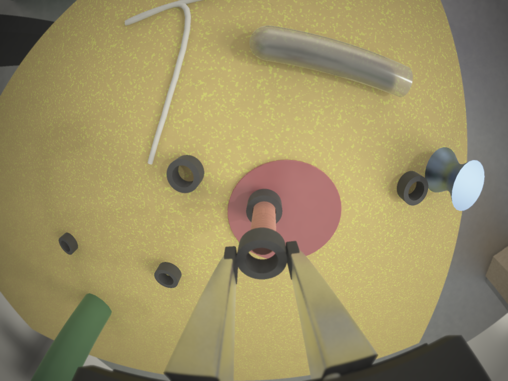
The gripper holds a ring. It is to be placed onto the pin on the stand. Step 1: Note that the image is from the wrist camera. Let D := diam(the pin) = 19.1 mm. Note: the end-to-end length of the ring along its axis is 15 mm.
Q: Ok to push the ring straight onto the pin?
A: No. Tilt the ring's rear end 3 degrees farther from the camera, pivoting on its leading end. Then slide it straight on.

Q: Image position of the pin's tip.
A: (262, 245)

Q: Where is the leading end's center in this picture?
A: (262, 247)

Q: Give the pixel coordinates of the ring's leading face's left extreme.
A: (238, 246)

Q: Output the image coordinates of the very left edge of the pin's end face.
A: (250, 244)

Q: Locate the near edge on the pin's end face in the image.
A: (263, 235)

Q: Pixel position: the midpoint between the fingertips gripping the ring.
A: (261, 252)

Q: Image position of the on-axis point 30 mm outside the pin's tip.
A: (260, 277)

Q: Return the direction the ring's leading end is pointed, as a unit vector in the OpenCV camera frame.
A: [0.05, -0.35, 0.94]

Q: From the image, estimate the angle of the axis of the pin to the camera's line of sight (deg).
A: 37

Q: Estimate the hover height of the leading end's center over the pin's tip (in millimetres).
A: 2.1

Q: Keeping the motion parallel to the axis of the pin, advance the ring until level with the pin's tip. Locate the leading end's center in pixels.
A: (262, 245)

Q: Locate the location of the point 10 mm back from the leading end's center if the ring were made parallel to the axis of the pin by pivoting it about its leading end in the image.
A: (261, 257)
